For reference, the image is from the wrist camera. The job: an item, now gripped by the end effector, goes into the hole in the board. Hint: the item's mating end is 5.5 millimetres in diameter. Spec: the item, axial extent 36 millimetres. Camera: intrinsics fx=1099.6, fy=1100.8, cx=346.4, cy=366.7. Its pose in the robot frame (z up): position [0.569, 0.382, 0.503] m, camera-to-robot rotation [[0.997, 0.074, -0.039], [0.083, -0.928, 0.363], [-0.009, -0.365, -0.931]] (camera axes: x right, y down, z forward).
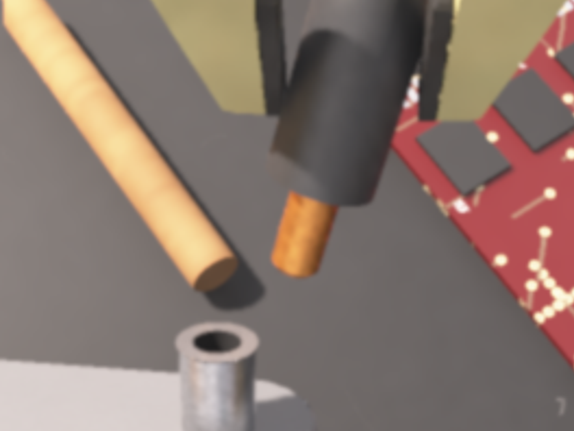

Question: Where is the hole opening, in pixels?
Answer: [217, 342]

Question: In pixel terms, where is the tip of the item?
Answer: [293, 269]

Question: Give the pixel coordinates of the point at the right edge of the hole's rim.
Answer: [242, 342]

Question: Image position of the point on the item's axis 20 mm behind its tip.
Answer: [344, 101]

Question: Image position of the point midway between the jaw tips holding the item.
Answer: [351, 99]

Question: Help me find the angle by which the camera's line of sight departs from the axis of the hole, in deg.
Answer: 61

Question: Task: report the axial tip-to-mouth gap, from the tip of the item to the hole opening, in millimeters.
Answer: 11.6

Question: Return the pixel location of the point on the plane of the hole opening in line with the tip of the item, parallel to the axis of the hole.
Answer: [291, 360]

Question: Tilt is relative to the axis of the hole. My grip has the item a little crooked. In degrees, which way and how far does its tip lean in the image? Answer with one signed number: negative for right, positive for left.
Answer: 14°

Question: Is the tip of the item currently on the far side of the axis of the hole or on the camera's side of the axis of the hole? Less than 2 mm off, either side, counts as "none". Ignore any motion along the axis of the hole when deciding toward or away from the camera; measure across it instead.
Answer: camera's side

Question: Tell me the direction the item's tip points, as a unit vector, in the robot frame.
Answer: [-0.24, -0.61, -0.75]

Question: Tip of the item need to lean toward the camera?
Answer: Yes

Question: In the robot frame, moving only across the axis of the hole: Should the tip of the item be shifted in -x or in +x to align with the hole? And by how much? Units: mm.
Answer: 9.3 mm -x

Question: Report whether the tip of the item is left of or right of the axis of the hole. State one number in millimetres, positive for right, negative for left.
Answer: 8.8

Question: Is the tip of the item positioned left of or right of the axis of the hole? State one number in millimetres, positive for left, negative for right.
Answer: -8.8

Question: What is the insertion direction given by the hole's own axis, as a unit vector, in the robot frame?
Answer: [0.00, -0.63, -0.78]

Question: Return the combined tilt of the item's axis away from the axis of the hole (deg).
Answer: 14
